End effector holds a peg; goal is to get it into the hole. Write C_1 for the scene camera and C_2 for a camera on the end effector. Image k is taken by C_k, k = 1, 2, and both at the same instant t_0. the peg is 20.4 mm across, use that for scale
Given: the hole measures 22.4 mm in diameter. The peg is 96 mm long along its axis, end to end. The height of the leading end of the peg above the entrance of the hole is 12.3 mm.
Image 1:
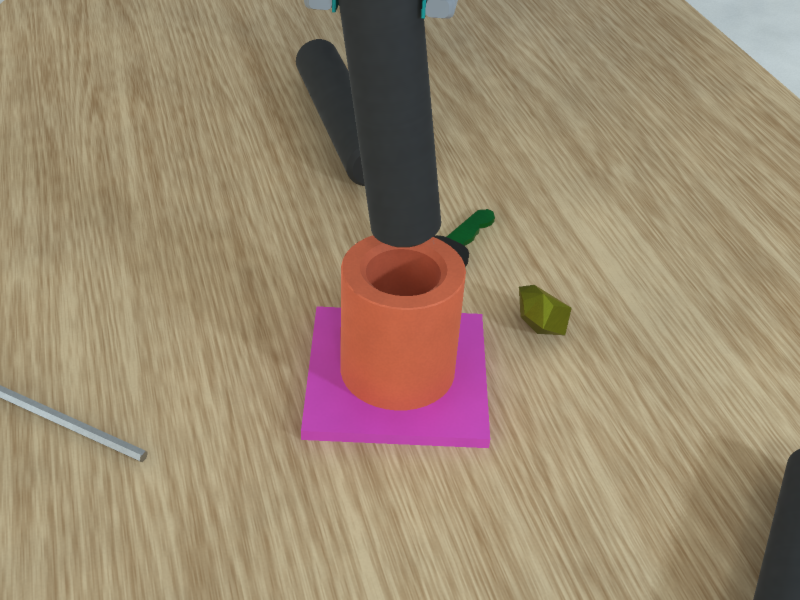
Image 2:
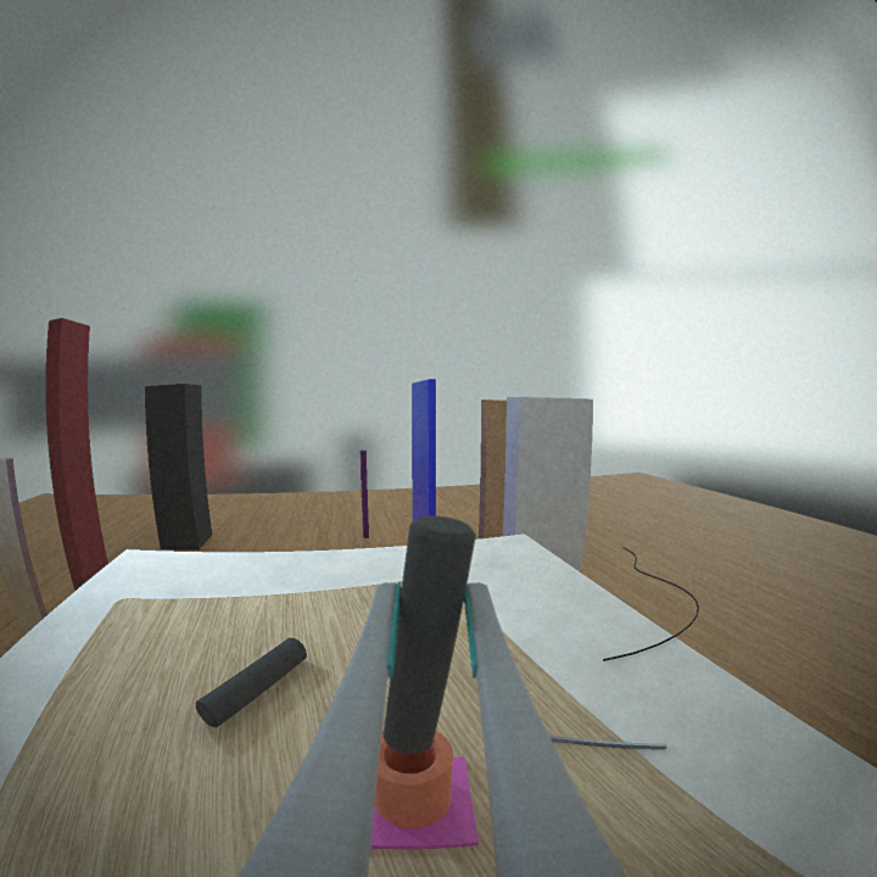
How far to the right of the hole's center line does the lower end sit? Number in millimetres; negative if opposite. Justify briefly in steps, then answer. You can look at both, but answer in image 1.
Lower end at (406, 230), hole at (403, 267)
Gap along the axis ≈ 12.3 mm
Pushed straight in, it lands at (404, 263)
Its miss has a component of 0.7 px to the right
Scale that way ≈ 3.37 px/mm
Offset = 0.7 / 3.37 = 0.2 mm
Answer: 0.2
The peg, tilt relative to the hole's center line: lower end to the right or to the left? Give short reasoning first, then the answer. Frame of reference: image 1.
Lower end at (406, 230)
50 mm back along its center line: (389, 74)
If it were straight, that would be at (415, 74)
The difference has a component of 26.9 px to the left
At about 3.89 px/mm, that's 26.9 / 3.89 = 6.9 mm
Its upper end leans asin(6.9 / 50) = 8° that way, so its lower end points to the right
Answer: Right
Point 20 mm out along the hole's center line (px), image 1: (406, 212)
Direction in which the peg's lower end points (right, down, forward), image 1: [0.10, 0.76, 0.65]
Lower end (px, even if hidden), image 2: (408, 738)
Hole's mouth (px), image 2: (409, 752)
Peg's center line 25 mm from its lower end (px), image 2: (415, 698)
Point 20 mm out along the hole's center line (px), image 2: (408, 723)
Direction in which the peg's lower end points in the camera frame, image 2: [-0.14, 0.98, 0.11]
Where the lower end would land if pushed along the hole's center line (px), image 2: (409, 755)
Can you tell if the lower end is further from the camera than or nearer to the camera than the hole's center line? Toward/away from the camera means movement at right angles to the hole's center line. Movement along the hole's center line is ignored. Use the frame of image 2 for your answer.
Nearer
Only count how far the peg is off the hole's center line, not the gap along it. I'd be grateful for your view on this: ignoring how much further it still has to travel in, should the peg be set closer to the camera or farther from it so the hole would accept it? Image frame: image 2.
farther
